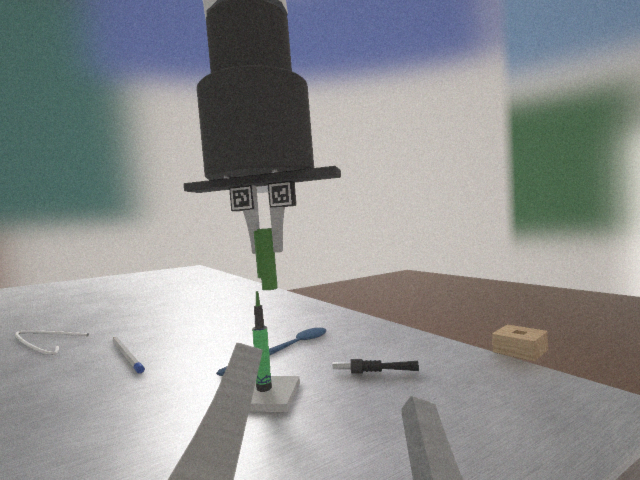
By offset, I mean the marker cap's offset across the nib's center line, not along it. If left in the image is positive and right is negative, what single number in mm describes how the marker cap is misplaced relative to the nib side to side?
-9.4 mm
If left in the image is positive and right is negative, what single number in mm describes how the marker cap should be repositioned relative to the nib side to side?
+9.4 mm
